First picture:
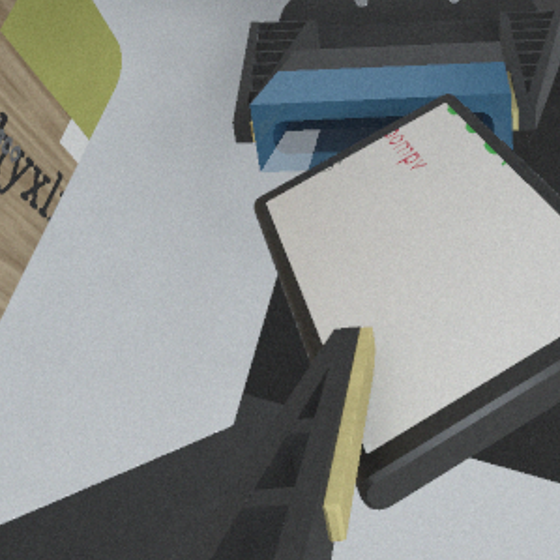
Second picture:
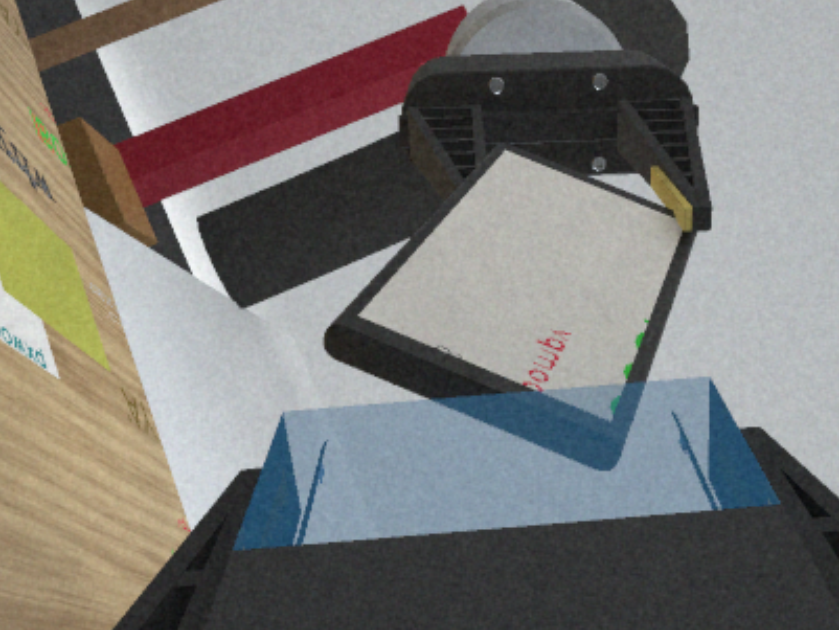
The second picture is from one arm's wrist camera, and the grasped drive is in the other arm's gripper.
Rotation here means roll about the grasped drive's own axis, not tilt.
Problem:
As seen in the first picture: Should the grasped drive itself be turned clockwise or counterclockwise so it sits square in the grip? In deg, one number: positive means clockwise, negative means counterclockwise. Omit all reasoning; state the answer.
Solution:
18
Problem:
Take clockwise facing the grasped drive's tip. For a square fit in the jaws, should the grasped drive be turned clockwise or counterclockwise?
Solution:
Counterclockwise
